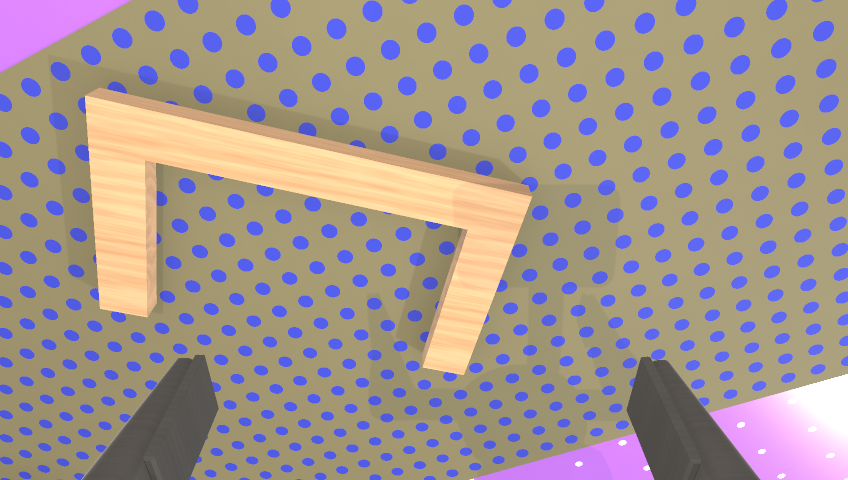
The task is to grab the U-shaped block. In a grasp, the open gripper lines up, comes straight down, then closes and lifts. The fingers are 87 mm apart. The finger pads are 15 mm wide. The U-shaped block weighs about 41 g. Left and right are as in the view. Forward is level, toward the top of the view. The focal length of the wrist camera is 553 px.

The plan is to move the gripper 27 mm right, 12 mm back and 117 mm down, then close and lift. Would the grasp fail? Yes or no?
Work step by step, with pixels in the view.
Open fingertips: [381, 189] and [599, 190]
Their height above the table: 6 mm
Way in: a finger hits the U-shaped block at [380, 210].
Answer: Yes
